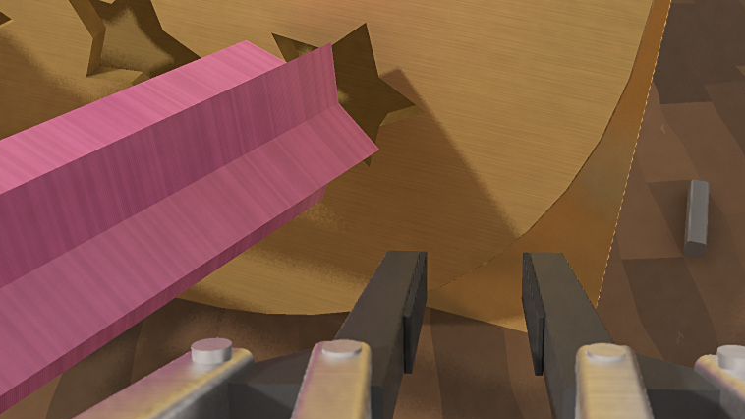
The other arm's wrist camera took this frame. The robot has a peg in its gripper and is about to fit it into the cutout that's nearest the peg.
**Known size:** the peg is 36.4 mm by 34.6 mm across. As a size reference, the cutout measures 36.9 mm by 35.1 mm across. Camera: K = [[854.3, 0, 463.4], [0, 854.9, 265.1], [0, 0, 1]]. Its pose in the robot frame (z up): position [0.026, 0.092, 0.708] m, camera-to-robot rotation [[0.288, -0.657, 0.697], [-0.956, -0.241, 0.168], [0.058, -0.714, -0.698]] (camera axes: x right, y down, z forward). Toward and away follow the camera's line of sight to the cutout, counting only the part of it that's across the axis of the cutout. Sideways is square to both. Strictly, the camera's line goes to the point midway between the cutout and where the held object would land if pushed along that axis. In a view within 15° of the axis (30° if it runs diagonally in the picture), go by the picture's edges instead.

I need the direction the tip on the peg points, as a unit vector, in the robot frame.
[0.96, -0.24, -0.14]

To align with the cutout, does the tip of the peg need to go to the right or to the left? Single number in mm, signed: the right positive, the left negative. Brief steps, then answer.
Tip at (303, 115), cutout at (342, 93)
Gap along the axis ≈ 12.9 mm
Pushed straight in, it lands at (328, 83)
Its miss has a component of 17.0 px to the left
Scale that way ≈ 4.71 px/mm
Offset = 17.0 / 4.71 = 3.6 mm
Answer: 3.6

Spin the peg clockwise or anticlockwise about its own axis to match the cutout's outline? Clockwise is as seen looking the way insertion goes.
Anticlockwise

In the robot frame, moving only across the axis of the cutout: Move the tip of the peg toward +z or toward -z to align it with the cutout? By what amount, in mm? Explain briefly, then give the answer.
Move to the right ≈ 3.6 mm, along [0.00, -0.84, -0.54]
Move away from the viewer ≈ -0.1 mm, along [0.00, 0.54, -0.84]
z: 3.6 × -0.54 + -0.1 × -0.84 = -1.9 mm
Answer: -z, 1.9 mm

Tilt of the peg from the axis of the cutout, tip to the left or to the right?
Right

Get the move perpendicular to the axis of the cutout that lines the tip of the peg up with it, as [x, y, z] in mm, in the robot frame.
[0.0, -3.1, -1.9]

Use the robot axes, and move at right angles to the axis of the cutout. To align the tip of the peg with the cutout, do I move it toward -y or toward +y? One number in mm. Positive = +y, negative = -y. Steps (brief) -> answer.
Move to the right ≈ 3.6 mm, along [0.00, -0.84, -0.54]
Move away from the viewer ≈ -0.1 mm, along [0.00, 0.54, -0.84]
y: 3.6 × -0.84 + -0.1 × 0.54 = -3.1 mm
Answer: -3.1
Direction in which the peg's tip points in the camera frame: [0.50, -0.47, 0.73]
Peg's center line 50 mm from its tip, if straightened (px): (178, 275)
